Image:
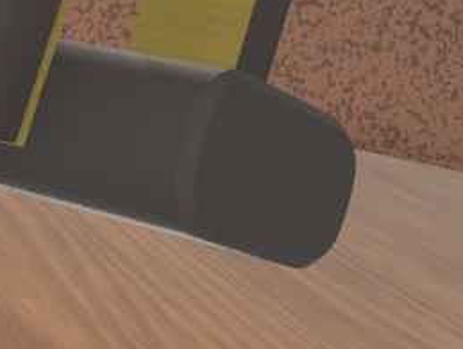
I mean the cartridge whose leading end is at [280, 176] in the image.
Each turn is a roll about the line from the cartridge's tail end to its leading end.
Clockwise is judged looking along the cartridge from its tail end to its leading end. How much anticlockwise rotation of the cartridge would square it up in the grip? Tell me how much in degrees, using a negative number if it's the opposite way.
4
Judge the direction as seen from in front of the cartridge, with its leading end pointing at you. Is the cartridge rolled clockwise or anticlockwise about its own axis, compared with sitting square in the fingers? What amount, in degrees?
anticlockwise, 4 degrees
